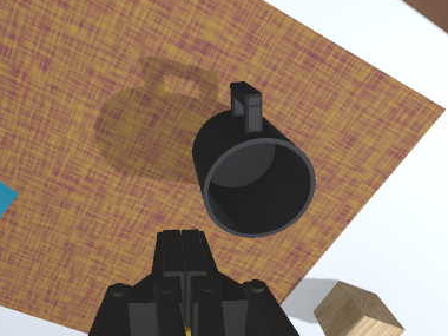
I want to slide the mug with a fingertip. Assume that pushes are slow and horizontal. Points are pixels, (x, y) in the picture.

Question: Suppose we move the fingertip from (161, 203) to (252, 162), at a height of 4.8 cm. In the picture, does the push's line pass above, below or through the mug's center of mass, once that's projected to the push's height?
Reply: Through it

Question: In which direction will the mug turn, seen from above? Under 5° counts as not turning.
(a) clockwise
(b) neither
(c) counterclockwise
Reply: b
